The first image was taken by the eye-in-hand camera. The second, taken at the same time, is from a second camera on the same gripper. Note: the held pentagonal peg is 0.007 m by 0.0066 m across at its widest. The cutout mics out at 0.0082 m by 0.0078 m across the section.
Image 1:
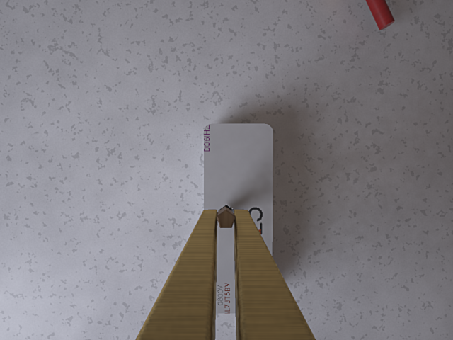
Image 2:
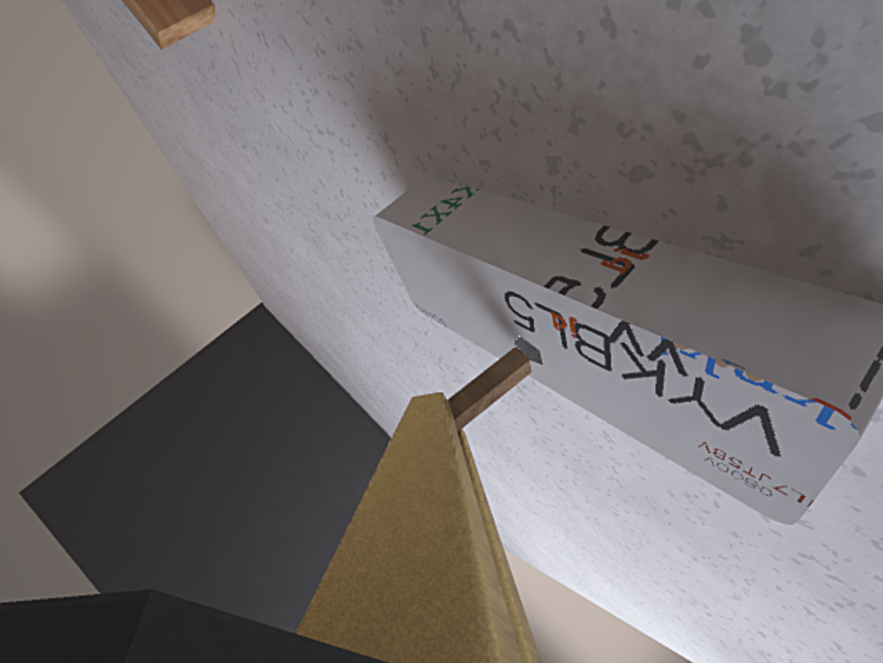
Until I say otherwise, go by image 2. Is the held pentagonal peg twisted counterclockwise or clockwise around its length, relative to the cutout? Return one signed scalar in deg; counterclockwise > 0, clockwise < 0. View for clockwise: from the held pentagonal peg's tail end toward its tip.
0
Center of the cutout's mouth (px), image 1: (226, 213)
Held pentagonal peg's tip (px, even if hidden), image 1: (225, 213)
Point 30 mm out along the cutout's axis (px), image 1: (227, 230)
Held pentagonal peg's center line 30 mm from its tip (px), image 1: (225, 218)
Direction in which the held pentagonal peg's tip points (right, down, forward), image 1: [-0.01, 0.13, 0.99]
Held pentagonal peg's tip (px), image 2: (522, 358)
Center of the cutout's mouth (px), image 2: (528, 350)
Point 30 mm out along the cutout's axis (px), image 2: (433, 452)
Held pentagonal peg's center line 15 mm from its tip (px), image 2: (469, 400)
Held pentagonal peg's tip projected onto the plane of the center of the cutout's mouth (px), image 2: (528, 352)
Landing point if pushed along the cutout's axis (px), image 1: (225, 212)

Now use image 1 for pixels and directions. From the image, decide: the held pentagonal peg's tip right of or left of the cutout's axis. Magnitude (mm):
Left, 0.7 mm
